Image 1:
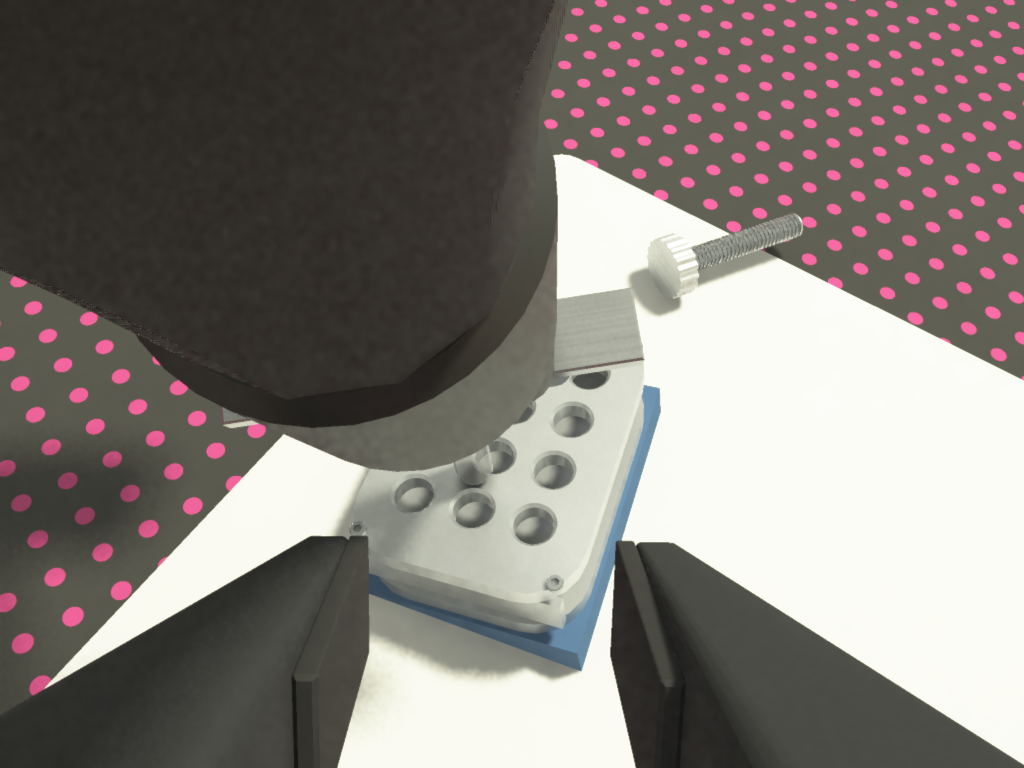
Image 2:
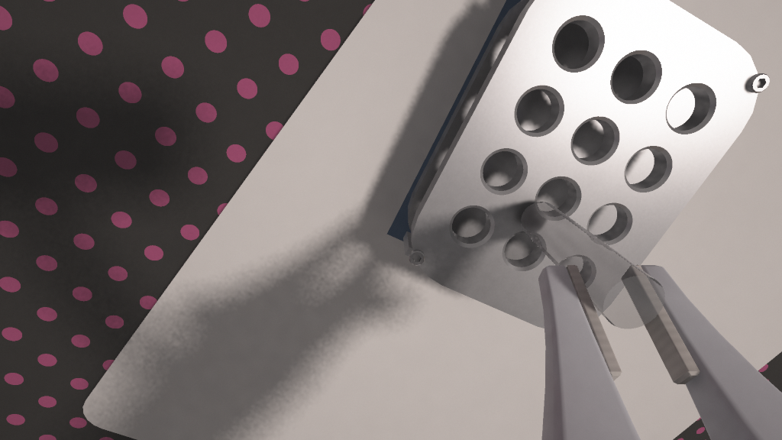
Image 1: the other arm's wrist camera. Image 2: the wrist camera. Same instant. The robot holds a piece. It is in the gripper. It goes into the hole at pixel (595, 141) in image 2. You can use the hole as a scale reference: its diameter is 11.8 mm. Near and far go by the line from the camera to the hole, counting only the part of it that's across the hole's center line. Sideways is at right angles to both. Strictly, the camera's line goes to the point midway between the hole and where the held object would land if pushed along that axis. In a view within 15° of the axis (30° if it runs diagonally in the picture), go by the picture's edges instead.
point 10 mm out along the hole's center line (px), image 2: x=614, y=146
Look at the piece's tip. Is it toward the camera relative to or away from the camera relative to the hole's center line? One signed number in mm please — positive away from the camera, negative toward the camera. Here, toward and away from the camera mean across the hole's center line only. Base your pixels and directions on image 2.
-2.6
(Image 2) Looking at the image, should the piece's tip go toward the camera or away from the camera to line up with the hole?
away
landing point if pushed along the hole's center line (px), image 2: x=535, y=216
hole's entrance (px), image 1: x=514, y=406
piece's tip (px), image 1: x=474, y=470
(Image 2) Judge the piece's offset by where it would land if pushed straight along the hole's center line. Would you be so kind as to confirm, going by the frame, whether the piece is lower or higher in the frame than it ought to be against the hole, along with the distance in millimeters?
Lower, 26.3 mm
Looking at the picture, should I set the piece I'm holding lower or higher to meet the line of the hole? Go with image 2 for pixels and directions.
higher
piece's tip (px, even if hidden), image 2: x=538, y=218
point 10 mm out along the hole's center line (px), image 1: x=510, y=387
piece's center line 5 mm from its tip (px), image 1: x=472, y=461
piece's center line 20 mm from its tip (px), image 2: x=567, y=244
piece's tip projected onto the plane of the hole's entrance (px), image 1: x=475, y=474
